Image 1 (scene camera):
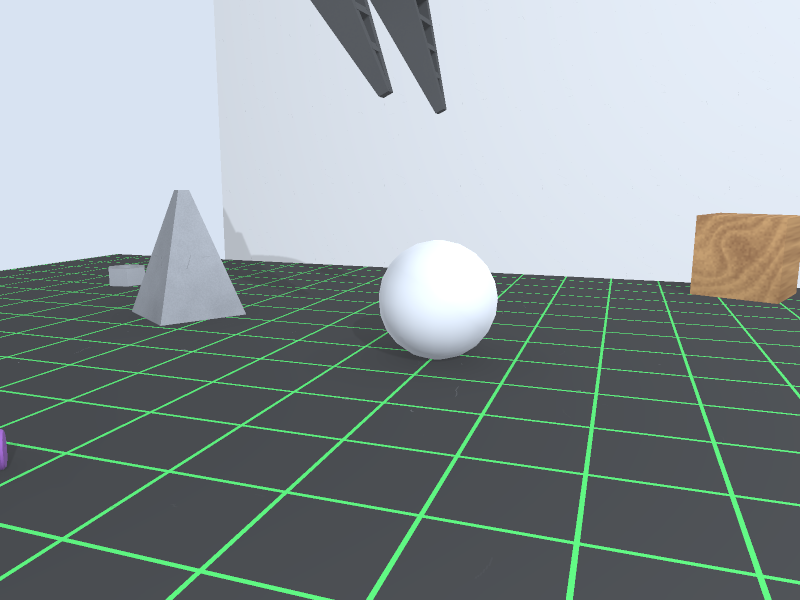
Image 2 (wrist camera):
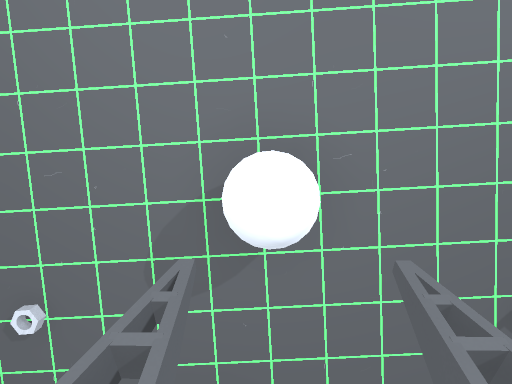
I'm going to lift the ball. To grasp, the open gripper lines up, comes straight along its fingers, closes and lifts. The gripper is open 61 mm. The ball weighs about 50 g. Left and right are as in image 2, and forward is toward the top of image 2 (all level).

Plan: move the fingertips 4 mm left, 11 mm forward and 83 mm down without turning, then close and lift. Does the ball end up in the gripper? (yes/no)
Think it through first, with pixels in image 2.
Open fingertips: [217, 196] and [328, 197]
Their height above the table: 30 mm
Way in: clear.
The fingers overlap it by 25 mm from their tips.
Width at the pads: 53 mm
Once gripped, the pads press on it about 15° from head-on.
Weight: about 50 g
Center of mass: [270, 199]
The pads can hold that.
Answer: yes
